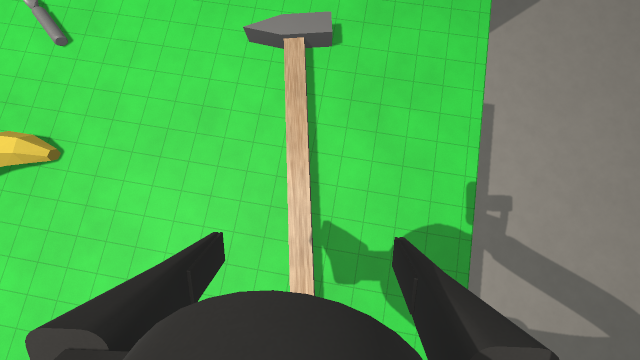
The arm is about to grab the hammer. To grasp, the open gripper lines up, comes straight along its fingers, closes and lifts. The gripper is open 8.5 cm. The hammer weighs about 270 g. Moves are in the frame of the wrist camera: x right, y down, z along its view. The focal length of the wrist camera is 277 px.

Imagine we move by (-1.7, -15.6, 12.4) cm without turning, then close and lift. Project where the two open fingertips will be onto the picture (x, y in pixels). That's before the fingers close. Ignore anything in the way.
(251, 52) and (340, 52)

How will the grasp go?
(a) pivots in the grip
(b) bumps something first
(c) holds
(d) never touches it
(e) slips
c

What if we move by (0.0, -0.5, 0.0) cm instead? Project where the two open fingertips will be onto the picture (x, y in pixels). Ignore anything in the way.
(225, 236) and (393, 241)

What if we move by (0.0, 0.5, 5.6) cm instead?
(251, 234) and (372, 237)

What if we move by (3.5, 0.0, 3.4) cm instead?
(297, 233) and (434, 237)

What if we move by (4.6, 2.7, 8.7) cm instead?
(316, 253) and (421, 256)
